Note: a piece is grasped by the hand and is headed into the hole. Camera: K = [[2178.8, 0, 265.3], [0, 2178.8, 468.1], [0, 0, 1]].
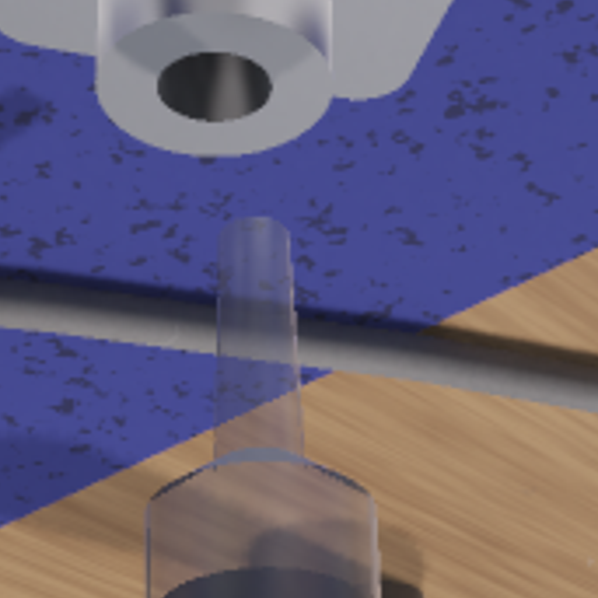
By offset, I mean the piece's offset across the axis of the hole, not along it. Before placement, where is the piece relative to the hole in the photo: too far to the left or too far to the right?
It's too far to the right.
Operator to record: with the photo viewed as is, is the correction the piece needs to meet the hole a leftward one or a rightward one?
Leftward
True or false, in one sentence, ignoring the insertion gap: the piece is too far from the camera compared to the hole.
True, it is too far from the camera.
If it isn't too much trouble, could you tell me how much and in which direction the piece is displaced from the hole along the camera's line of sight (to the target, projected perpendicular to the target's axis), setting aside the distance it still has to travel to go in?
2.0 mm away from the camera
